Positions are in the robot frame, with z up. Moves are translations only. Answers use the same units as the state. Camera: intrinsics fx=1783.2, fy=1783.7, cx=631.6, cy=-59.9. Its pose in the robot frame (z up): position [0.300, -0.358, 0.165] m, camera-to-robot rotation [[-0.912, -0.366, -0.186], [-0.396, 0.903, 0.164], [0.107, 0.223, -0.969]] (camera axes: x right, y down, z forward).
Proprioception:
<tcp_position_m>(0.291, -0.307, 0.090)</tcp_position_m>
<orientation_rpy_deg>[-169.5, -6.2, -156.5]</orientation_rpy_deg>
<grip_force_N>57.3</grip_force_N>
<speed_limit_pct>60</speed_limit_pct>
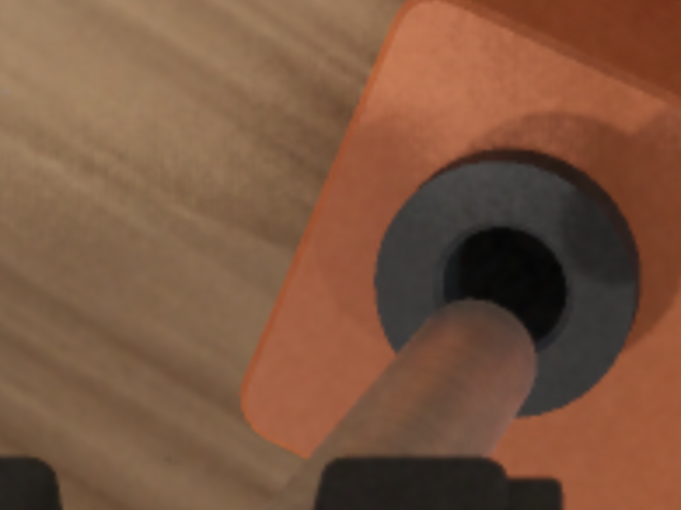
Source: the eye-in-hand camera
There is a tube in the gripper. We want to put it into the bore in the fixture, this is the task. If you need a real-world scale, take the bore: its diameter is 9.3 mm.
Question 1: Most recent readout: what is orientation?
[-169.5, -6.2, -156.5]
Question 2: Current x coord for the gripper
0.291 m
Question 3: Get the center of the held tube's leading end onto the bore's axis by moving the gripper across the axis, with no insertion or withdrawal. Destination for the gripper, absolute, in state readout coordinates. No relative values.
(0.292, -0.309, 0.090)
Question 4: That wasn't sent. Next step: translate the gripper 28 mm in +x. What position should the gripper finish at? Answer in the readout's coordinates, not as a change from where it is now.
(0.319, -0.307, 0.090)
